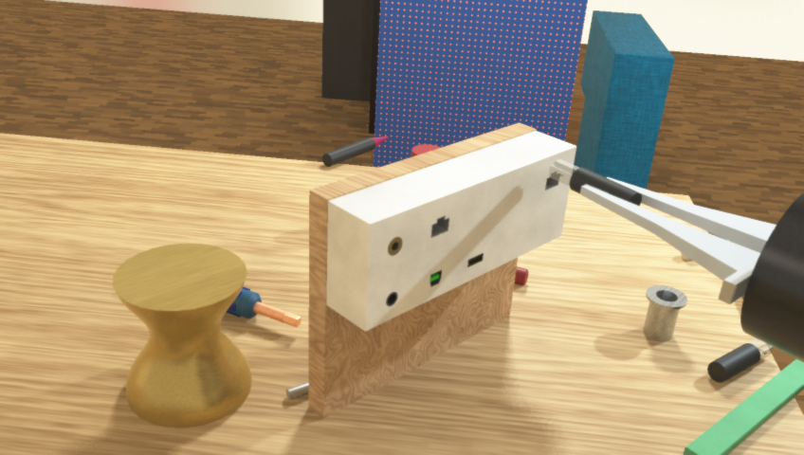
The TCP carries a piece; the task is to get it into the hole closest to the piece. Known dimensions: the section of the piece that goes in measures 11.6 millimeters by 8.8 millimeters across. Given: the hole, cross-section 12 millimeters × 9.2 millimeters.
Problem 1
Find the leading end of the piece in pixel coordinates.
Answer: (555, 168)
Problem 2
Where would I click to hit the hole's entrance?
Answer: (552, 181)
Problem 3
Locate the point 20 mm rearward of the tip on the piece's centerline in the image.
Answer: (584, 182)
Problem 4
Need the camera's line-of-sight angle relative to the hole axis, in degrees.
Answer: 60
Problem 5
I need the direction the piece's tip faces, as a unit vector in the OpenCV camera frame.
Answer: [-0.66, -0.40, 0.64]
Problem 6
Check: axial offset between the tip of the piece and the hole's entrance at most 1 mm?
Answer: no
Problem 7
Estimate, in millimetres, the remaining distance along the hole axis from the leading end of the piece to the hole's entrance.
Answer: 6.7 mm
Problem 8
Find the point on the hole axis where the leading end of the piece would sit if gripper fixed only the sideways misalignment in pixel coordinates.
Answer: (562, 185)
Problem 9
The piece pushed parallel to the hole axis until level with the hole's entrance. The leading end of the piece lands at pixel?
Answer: (545, 165)
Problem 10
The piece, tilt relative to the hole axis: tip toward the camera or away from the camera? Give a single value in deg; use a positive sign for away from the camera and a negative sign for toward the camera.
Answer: 2
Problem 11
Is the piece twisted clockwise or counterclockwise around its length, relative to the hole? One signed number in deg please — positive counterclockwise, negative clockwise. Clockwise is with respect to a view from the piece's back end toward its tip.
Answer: -2
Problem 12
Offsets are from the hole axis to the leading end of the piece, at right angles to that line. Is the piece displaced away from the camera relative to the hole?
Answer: No
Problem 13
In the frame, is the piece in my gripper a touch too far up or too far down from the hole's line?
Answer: up
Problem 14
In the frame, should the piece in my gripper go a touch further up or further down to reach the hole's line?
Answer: down
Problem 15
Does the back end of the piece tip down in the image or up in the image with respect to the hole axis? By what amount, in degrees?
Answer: 2° down
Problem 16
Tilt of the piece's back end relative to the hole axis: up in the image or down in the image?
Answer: down
